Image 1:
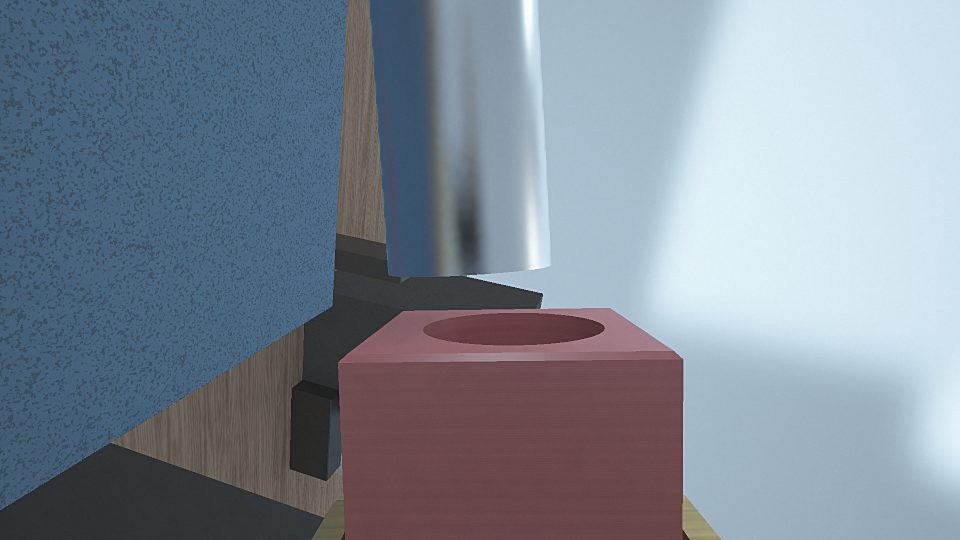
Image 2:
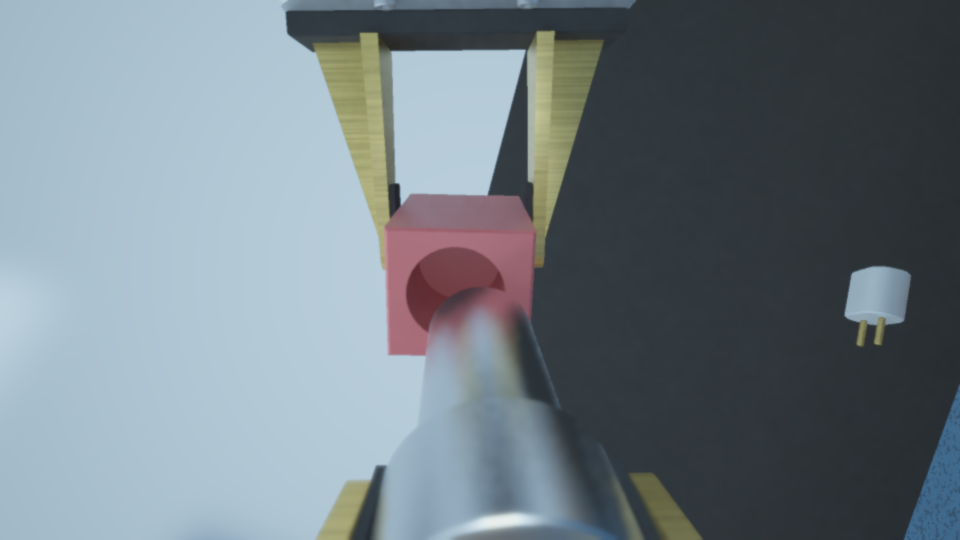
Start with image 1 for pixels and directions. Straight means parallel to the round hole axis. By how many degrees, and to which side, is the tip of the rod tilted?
2° to the right
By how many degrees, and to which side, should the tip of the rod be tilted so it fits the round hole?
2° to the left
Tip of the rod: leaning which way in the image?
Right
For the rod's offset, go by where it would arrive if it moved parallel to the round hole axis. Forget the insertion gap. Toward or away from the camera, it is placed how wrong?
Too far away from the camera
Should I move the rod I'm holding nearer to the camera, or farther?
I should move it nearer.
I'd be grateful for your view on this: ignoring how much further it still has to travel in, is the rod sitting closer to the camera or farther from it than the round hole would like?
farther
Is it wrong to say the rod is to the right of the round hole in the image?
Yes
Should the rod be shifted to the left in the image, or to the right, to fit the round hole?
It should be shifted to the right.
